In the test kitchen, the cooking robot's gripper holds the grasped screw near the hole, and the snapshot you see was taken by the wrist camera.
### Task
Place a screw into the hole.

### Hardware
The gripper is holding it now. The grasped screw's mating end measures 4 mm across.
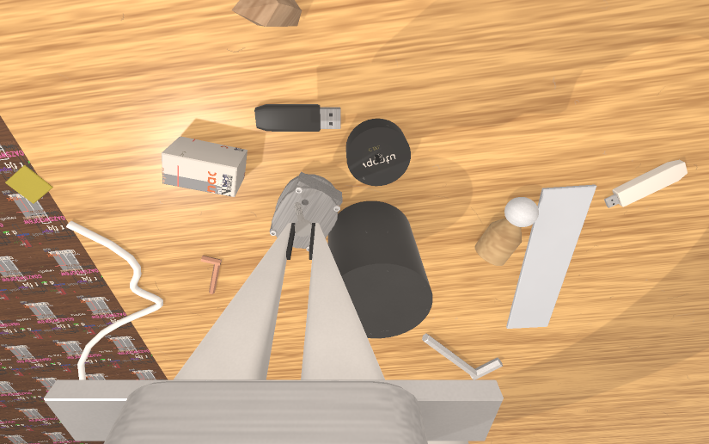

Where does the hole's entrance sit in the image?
(305, 202)
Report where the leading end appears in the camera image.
(297, 204)
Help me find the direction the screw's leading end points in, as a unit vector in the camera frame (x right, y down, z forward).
[-0.23, -0.47, 0.85]
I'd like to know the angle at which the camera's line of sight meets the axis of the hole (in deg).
32
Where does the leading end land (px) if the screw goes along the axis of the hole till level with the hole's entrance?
(298, 199)
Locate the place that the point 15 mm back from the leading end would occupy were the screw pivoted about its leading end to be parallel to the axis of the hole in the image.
(294, 219)
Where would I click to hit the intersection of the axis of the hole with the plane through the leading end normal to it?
(304, 207)
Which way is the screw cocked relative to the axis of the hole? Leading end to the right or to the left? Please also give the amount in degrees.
13 degrees left
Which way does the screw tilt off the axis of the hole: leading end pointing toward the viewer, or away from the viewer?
away
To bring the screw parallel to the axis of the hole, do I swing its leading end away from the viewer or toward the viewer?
toward
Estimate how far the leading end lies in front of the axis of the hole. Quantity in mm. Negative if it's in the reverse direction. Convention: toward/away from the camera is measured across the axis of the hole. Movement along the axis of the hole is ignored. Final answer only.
1.4
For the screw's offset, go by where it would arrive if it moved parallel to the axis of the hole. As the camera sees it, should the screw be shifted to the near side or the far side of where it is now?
the far side
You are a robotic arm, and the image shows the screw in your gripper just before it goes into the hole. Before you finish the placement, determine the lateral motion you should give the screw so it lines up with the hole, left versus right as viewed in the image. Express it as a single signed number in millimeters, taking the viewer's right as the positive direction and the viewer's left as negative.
+4.5 mm
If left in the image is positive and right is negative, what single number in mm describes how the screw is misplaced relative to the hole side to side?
+4.5 mm
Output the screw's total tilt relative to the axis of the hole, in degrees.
13
